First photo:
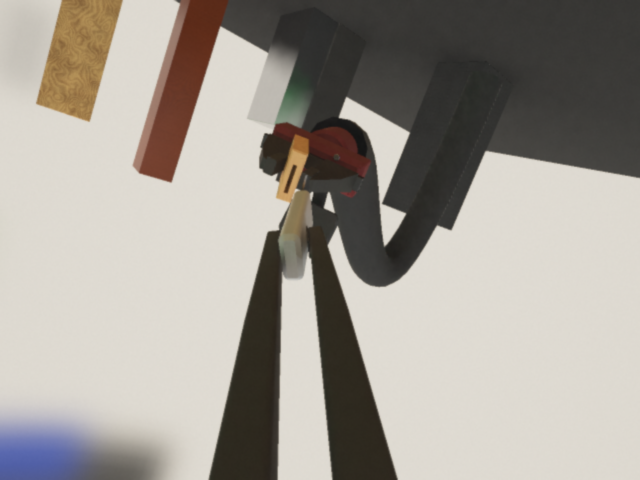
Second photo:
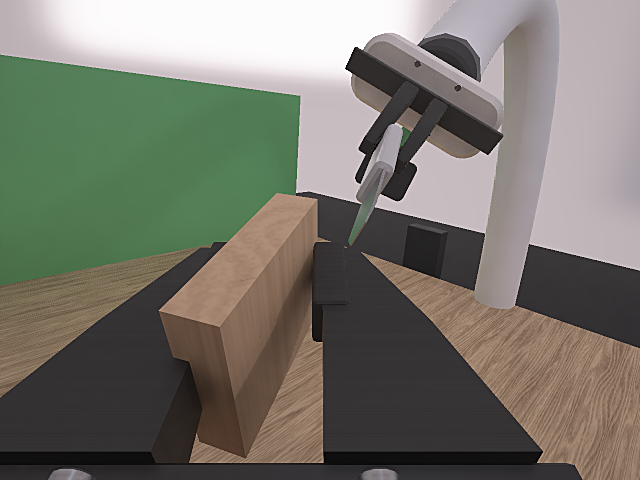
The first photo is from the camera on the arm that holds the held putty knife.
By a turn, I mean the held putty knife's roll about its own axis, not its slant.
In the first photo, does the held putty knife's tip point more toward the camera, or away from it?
Away
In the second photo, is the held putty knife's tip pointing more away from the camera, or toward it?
Toward
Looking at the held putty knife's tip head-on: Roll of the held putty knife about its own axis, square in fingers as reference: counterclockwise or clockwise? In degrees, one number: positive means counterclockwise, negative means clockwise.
0
